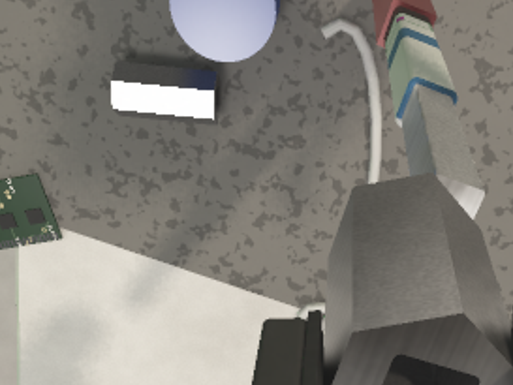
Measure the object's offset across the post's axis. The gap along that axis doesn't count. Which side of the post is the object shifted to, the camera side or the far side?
The camera side, 5.9 mm.
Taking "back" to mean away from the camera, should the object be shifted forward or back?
back
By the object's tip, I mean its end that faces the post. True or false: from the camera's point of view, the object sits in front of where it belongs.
True
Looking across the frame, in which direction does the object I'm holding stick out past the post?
To the left.
